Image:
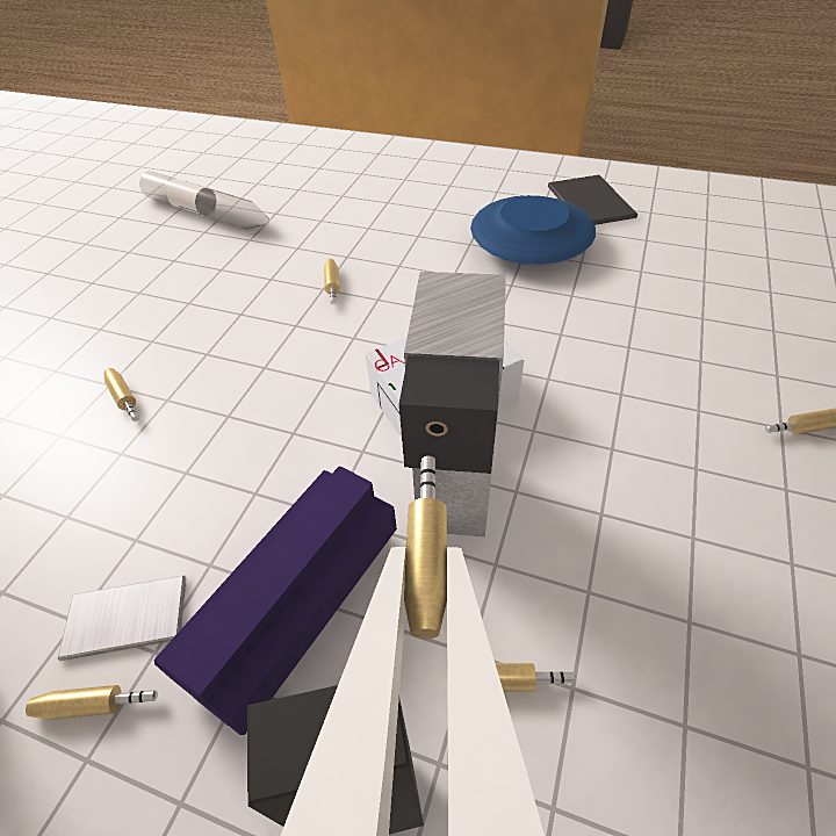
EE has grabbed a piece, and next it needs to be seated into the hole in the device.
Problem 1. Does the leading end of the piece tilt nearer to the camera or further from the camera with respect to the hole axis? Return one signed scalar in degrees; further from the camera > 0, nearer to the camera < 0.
-0.8
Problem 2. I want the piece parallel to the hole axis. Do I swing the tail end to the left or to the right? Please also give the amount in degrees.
5.1° left
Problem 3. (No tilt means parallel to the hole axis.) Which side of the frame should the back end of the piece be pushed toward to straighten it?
Left
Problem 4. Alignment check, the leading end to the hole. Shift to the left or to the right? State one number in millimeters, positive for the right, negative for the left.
1.2
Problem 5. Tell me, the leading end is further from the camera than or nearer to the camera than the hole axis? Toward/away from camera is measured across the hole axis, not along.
nearer
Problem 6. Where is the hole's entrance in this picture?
[436, 428]
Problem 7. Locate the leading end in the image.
[428, 458]
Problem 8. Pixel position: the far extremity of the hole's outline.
[436, 433]
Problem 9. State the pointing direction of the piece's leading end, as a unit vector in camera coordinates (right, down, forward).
[0.03, -0.77, 0.64]
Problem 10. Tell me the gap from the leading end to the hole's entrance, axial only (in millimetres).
18.0
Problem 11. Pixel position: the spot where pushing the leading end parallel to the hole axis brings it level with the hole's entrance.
[435, 404]
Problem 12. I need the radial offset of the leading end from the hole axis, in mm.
9.9
